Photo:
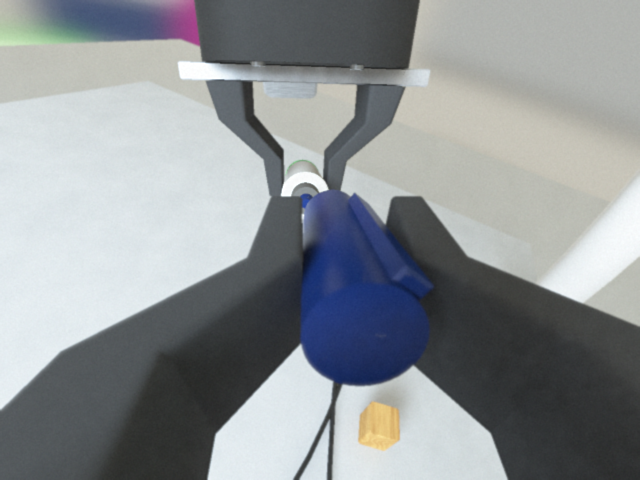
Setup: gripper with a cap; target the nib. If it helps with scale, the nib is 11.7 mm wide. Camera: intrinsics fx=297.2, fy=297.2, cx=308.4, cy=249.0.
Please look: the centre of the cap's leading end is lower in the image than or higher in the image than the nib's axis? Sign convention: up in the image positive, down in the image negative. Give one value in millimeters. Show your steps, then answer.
Leading end at [331, 217], nib at [306, 204]
Gap along the axis ≈ 23.3 mm
Pushed straight on, it lands at [324, 200]
Its miss has a component of 3.8 px up in the image
Scale that way ≈ 2.73 px/mm
Offset = 3.8 / 2.73 = 1.4 mm
Final answer: 1.4
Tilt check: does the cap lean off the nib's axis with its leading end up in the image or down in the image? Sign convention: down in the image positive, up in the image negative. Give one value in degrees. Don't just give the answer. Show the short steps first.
Leading end at [331, 217]
50 mm back along its center line: [361, 325]
If it were straight, that would be at [373, 316]
The difference has a component of 8.4 px down in the image
At about 6.37 px/mm, that's 8.4 / 6.37 = 1.3 mm
Its tail end leans asin(1.3 / 50) = 1° that way, so its leading end points up in the image
Final answer: -1
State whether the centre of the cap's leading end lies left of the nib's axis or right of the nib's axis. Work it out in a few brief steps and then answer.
Leading end at [331, 217], nib at [306, 204]
Gap along the axis ≈ 23.3 mm
Pushed straight on, it lands at [324, 200]
Its miss has a component of 17.6 px right
Scale that way ≈ 2.76 px/mm
Offset = 17.6 / 2.76 = 6.4 mm
Final answer: right
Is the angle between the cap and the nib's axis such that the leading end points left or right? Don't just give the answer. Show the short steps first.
Leading end at [331, 217]
50 mm back along its center line: [361, 325]
If it were straight, that would be at [373, 316]
The difference has a component of 11.9 px left
At about 7.47 px/mm, that's 11.9 / 7.47 = 1.6 mm
Its tail end leans asin(1.6 / 50) = 2° that way, so its leading end points right
Final answer: right
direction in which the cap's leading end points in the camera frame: [-0.01, -0.39, 0.92]
